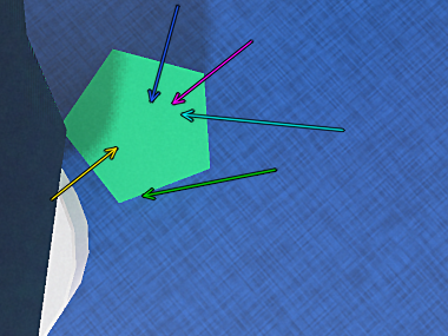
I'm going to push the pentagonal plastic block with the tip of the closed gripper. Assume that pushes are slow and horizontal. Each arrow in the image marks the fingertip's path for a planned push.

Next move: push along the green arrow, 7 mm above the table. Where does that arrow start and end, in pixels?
From (275, 169) to (143, 195)

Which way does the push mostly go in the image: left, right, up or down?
left

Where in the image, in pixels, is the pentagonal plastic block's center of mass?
(140, 132)

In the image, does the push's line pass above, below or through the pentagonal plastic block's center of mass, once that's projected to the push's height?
Below it

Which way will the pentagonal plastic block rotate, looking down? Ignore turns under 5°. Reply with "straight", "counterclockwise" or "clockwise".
clockwise
